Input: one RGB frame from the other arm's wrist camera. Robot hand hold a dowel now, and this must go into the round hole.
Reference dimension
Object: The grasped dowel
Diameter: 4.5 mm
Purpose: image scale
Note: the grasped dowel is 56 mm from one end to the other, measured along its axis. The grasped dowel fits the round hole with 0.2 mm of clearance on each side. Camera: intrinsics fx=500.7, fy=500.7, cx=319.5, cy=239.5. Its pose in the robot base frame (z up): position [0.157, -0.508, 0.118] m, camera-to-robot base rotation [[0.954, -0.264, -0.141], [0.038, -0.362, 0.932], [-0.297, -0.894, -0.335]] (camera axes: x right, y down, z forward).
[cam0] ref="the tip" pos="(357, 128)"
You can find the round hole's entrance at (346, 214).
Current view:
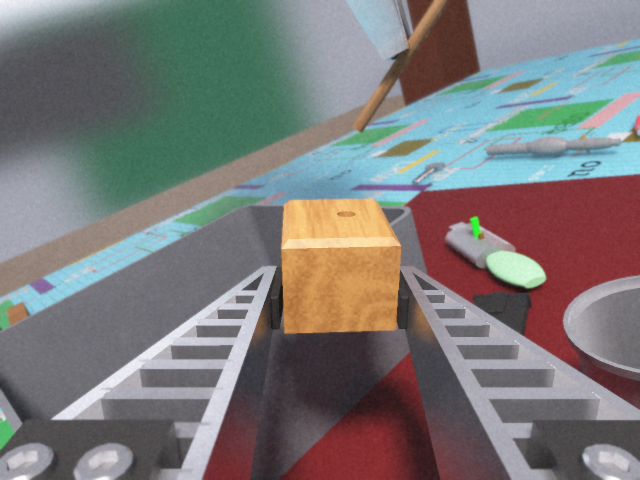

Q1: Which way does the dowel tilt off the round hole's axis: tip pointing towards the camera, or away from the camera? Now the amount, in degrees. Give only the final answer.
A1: 13 degrees away

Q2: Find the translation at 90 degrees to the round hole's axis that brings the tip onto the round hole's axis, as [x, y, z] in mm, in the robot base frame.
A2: [-4.6, -66.0, 1.4]

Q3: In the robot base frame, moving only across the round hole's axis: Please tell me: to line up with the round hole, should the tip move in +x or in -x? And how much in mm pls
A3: 4.6 mm -x

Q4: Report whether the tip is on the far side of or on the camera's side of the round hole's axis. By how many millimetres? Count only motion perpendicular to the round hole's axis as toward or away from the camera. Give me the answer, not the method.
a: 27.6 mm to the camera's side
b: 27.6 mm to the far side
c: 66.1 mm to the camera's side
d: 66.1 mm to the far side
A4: d

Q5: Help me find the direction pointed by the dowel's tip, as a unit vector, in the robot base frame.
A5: [-0.73, 0.21, -0.65]

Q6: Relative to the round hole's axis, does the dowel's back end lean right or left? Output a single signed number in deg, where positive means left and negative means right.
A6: -31
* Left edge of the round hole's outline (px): (337, 213)
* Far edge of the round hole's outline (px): (346, 211)
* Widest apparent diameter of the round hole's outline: 19 px
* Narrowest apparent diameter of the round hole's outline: 6 px
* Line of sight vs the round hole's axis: 72 degrees

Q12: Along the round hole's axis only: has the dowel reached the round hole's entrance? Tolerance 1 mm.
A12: No
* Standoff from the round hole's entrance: 11.6 mm
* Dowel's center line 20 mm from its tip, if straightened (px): (358, 71)
